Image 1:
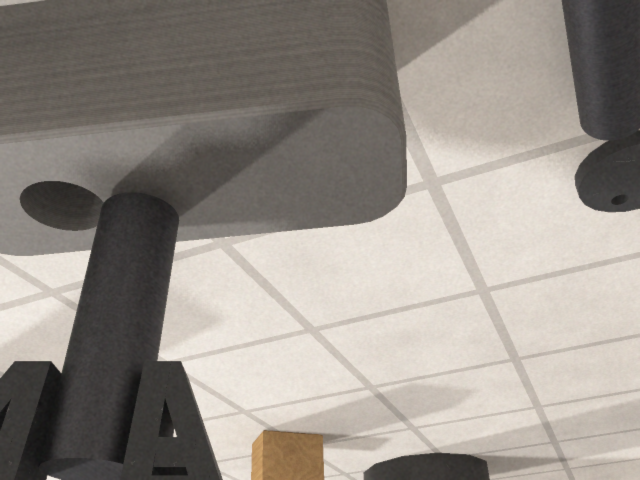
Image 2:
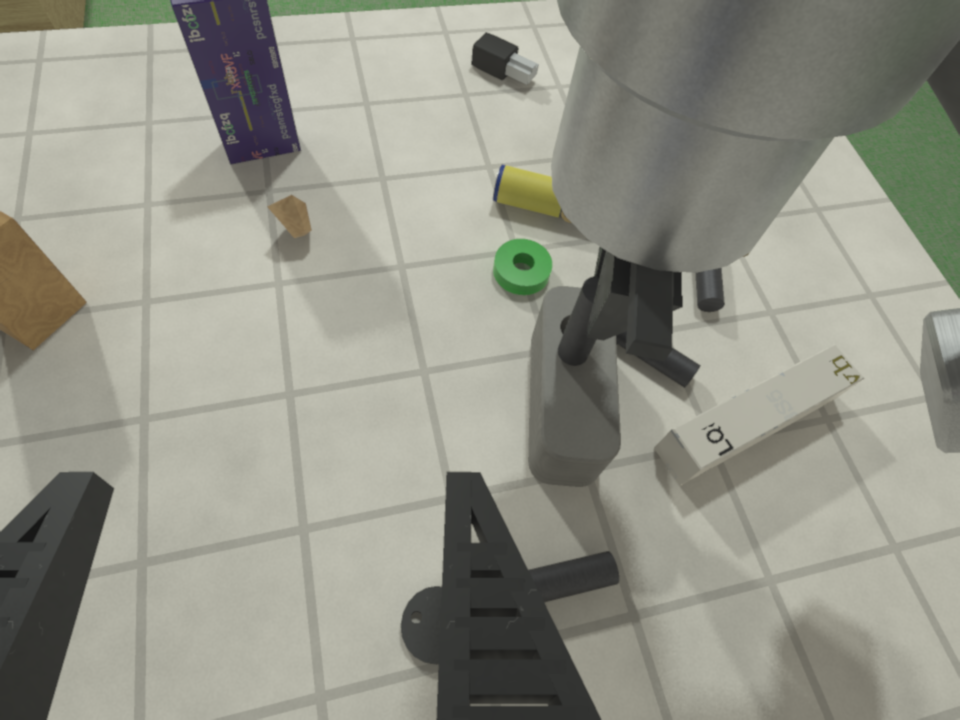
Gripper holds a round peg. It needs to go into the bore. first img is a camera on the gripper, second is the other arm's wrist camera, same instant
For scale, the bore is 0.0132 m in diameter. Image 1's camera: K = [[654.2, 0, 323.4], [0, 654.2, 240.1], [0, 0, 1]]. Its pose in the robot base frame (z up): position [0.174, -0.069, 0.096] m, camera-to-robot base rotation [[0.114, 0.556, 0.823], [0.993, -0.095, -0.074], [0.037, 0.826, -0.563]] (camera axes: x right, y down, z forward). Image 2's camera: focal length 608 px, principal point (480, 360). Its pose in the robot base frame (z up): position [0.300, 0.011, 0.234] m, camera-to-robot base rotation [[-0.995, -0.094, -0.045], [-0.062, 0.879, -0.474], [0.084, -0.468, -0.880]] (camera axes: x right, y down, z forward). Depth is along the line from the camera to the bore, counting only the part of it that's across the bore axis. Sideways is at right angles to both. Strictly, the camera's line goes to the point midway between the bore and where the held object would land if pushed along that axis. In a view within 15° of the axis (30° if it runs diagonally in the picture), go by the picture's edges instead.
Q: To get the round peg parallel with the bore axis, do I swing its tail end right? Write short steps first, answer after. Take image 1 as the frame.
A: Tip at (140, 216)
30 mm back along its center line: (104, 397)
If it were straight, that would be at (113, 397)
The difference has a component of 8.4 px left
At about 7.81 px/mm, that's 8.4 / 7.81 = 1.1 mm
Its tail end leans asin(1.1 / 30) = 2° that way, so its tip points right
=> Yes
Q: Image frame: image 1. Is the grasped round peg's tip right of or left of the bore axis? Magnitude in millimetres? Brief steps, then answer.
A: Tip at (140, 216), bore at (64, 207)
Gap along the axis ≈ 1.8 mm
Pushed straight in, it lands at (142, 206)
Its miss has a component of 76.5 px right
Scale that way ≈ 6.6 px/mm
Offset = 76.5 / 6.6 = 11.6 mm
=> 11.6 mm right
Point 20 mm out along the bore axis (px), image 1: (37, 319)
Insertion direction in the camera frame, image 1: [-0.04, -0.83, 0.56]
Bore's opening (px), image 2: (576, 328)
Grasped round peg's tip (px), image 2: (572, 352)
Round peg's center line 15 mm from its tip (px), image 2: (582, 331)
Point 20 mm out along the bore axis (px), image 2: (588, 300)
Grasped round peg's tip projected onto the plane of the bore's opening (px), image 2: (571, 354)
